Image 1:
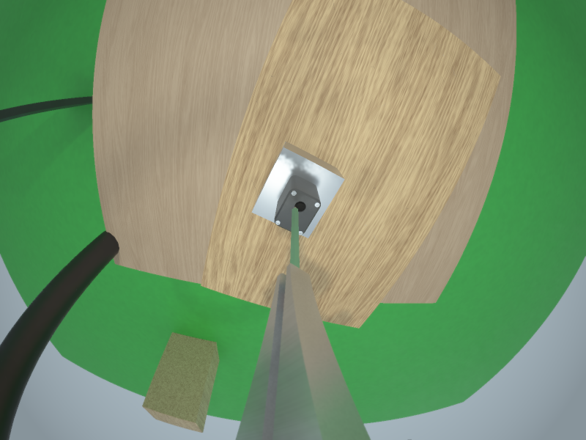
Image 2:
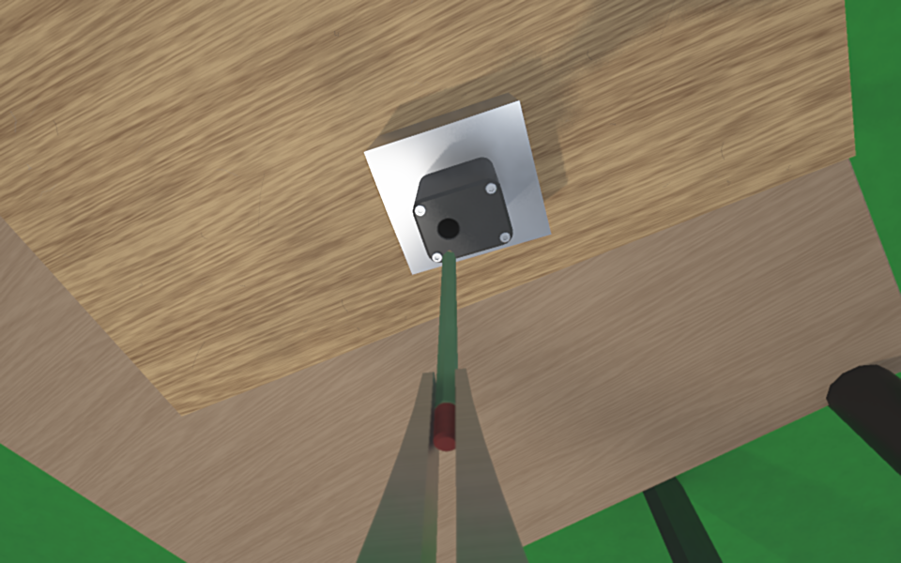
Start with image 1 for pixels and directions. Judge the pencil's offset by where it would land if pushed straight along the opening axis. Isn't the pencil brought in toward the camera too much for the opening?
Yes
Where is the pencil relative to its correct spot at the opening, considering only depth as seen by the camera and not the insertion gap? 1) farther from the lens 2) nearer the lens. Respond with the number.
2
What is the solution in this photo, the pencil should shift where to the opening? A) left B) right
B
